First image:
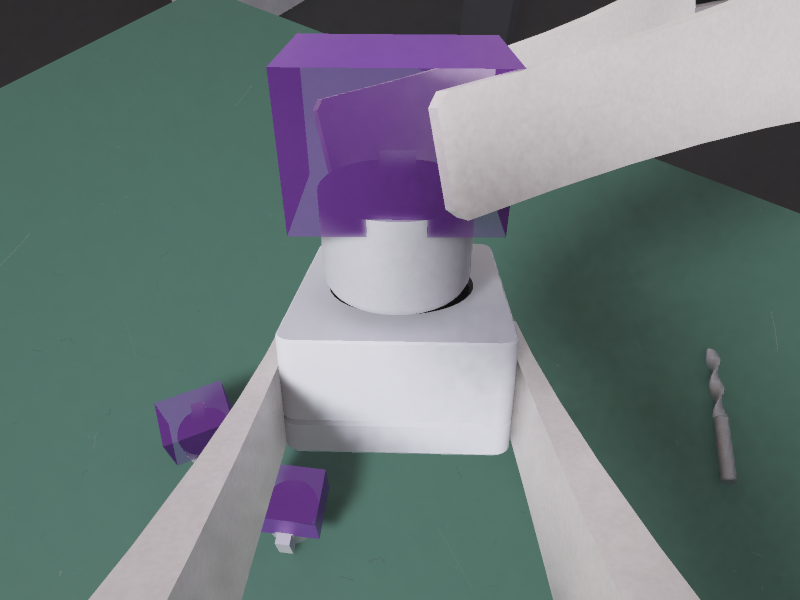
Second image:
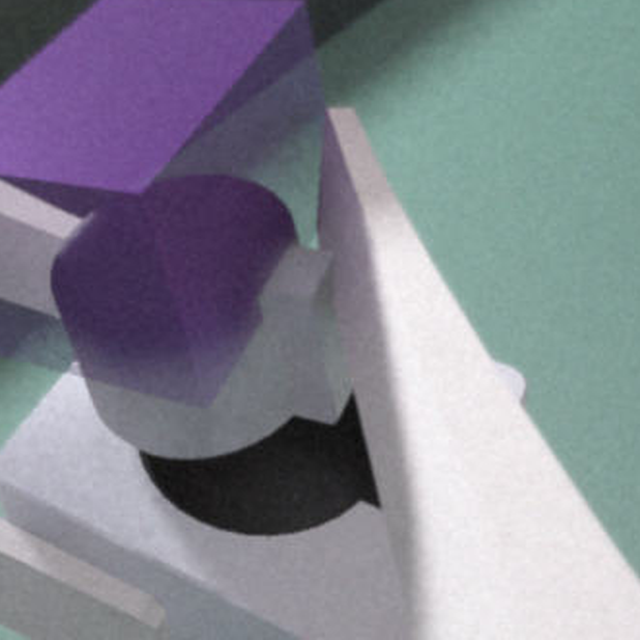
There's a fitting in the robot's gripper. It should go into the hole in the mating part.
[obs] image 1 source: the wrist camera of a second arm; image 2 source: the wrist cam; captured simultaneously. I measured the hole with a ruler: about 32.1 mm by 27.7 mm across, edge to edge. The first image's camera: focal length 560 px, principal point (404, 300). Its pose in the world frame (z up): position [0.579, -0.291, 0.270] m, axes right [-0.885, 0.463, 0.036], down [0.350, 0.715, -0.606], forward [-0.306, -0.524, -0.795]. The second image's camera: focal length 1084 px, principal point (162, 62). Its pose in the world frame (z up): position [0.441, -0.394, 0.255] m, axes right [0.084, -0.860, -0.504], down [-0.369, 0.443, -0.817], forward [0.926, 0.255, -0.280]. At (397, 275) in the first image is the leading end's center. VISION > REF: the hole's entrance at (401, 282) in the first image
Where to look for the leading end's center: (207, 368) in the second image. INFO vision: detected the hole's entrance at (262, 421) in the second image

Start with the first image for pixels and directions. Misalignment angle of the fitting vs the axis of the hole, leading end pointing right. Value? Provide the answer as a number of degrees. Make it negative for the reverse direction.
0

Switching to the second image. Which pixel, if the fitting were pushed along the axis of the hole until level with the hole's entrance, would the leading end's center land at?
(210, 395)

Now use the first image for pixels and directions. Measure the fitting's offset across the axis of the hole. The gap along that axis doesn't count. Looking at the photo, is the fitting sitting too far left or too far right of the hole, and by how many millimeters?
Too far left, 1 mm

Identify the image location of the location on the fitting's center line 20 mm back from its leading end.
(397, 175)

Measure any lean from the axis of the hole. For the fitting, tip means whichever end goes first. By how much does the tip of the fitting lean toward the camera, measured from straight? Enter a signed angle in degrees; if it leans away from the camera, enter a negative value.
-9°

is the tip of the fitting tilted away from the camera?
yes

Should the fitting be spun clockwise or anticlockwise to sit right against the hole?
clockwise

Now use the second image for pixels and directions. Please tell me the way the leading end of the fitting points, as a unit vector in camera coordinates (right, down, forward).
[0.24, 0.86, 0.45]

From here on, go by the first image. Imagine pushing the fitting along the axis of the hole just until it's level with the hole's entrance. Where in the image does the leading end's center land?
(397, 297)

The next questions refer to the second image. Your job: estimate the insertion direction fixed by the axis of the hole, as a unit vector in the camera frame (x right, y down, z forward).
[0.09, 0.84, 0.53]

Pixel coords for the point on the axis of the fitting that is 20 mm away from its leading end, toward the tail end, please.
(166, 233)

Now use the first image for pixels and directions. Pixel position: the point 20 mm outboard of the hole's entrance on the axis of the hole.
(401, 186)

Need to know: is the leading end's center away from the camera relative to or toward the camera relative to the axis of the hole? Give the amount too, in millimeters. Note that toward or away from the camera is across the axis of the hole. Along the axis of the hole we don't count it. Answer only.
7 mm toward

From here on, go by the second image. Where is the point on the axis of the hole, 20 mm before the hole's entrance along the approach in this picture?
(253, 295)

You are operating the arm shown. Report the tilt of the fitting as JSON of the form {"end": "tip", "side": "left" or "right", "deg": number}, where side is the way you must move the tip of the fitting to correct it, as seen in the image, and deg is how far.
{"end": "tip", "side": "left", "deg": 8}
